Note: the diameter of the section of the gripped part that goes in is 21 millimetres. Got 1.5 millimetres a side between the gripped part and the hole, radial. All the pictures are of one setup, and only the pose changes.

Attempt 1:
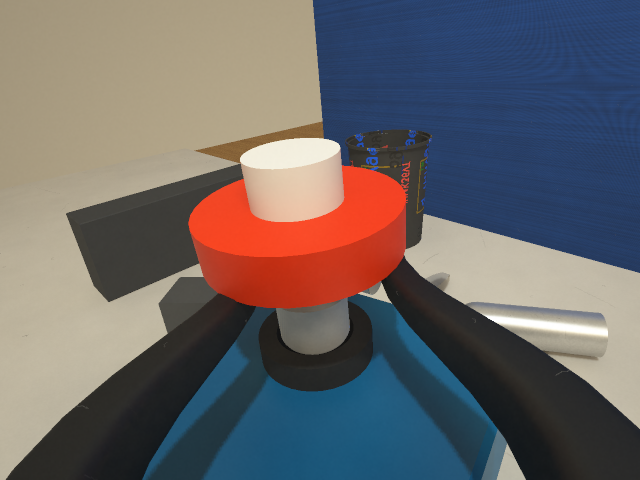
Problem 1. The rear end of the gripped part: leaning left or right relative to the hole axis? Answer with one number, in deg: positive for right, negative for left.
-1
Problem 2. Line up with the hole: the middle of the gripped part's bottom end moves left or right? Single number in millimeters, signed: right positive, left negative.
-0.1
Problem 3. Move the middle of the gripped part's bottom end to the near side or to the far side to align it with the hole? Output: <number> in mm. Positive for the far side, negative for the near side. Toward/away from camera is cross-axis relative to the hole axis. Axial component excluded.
+2.2
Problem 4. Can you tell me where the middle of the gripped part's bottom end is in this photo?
(315, 330)

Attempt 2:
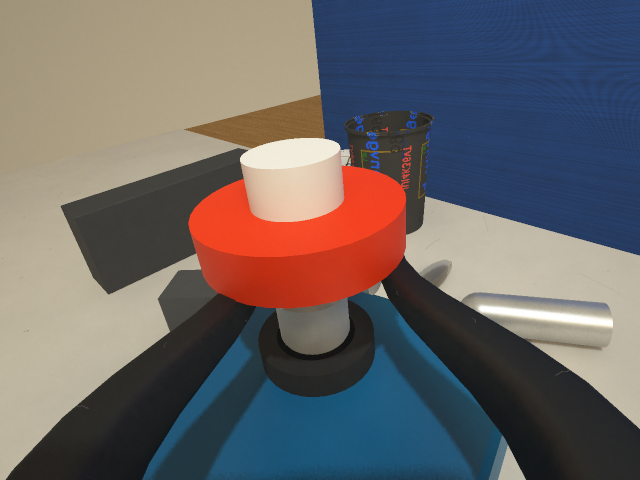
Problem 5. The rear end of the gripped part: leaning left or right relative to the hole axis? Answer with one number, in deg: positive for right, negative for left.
0
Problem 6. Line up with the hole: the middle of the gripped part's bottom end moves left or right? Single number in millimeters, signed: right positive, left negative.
0.0
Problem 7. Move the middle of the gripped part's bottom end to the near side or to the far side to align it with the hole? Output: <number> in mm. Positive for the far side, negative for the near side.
0.0
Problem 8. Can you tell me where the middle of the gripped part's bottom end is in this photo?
(315, 330)

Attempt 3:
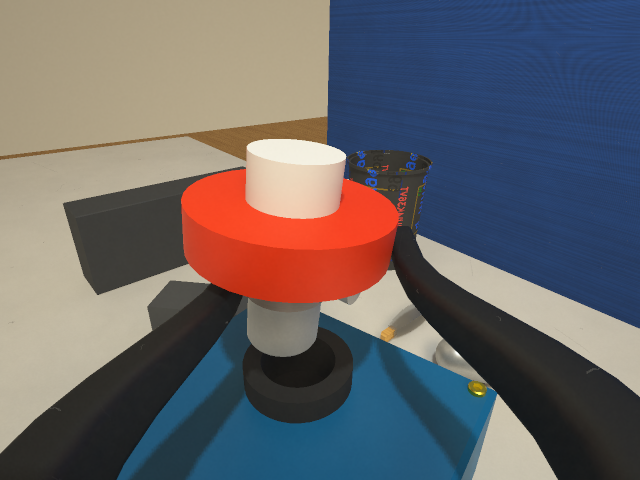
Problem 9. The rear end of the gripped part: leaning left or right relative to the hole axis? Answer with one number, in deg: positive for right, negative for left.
+5
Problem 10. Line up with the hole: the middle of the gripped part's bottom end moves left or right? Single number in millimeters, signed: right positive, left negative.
+4.8
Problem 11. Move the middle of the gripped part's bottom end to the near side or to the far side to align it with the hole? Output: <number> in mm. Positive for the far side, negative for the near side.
+1.9
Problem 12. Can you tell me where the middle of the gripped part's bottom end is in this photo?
(282, 333)

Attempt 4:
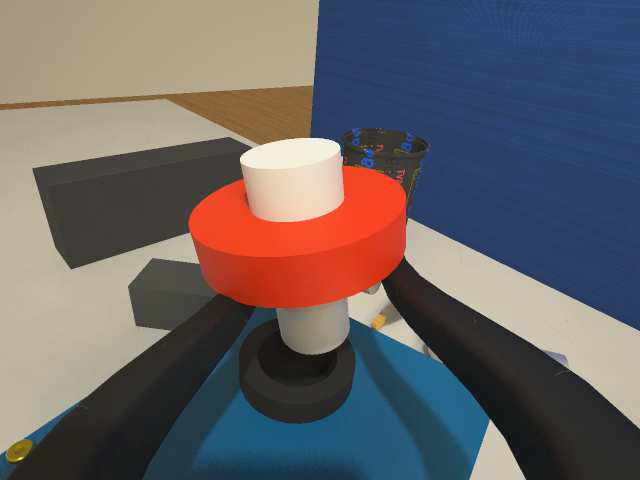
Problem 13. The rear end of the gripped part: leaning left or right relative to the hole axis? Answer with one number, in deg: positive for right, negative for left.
-10
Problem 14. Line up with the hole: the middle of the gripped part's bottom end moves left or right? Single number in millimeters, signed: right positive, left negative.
-4.7
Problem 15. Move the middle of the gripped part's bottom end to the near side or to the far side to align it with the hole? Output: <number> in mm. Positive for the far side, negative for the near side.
-4.4
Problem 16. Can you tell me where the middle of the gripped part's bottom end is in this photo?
(315, 330)

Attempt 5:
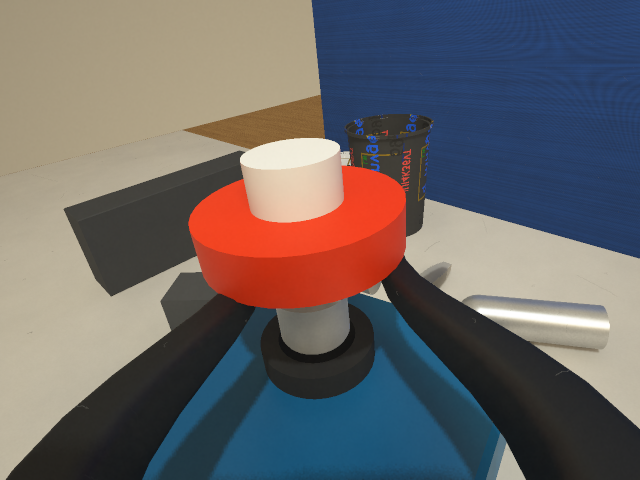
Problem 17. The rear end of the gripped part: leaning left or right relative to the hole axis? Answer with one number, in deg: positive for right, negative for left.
0
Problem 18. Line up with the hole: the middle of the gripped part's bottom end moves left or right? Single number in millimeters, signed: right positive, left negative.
+0.1
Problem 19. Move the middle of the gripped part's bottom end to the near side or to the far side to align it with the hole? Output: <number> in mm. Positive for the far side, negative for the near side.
+1.2
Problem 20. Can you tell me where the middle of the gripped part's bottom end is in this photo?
(315, 330)

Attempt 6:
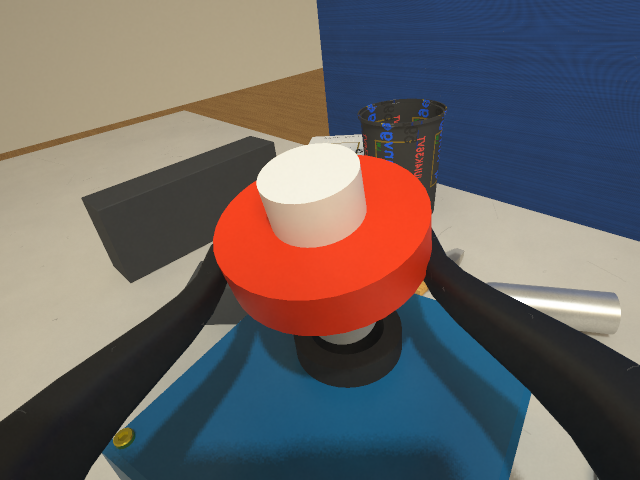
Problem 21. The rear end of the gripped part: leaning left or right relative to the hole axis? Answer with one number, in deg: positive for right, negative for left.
-5
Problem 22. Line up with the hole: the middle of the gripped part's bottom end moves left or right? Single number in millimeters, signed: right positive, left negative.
+0.5
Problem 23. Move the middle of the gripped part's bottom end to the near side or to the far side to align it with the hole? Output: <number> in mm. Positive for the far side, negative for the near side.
+0.5
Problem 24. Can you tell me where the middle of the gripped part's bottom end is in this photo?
(344, 317)
